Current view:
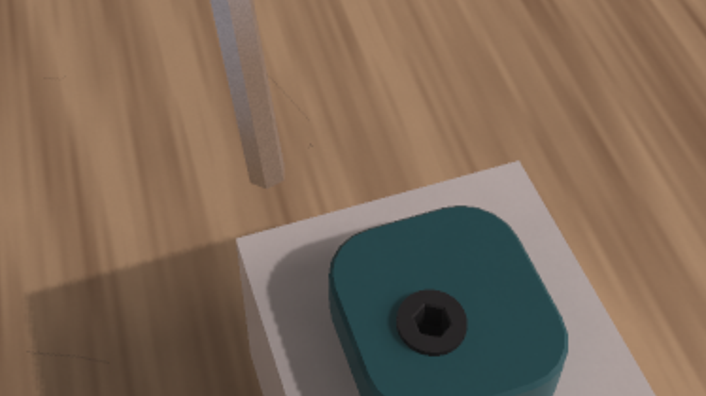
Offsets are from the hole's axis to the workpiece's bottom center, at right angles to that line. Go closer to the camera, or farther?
Farther.
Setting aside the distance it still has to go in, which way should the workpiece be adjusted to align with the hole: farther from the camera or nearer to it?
Farther
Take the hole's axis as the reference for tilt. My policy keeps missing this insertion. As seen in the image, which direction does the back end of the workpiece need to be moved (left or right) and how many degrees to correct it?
Right, 6 degrees
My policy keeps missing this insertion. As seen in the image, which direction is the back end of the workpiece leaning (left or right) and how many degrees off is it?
Left, 6 degrees
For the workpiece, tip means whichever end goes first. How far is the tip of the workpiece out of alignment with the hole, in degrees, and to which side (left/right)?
6 degrees, right
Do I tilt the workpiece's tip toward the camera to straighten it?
No.
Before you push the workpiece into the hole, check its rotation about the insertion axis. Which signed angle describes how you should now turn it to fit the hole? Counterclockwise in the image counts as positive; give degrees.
+18°
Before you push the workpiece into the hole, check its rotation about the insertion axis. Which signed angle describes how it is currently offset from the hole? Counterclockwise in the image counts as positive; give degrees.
-18°
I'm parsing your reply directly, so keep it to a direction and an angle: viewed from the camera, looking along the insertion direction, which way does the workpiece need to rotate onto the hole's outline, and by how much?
counterclockwise 18°
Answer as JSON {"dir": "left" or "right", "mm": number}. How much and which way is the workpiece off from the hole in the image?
{"dir": "left", "mm": 23}
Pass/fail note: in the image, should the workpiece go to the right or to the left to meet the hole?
To the right
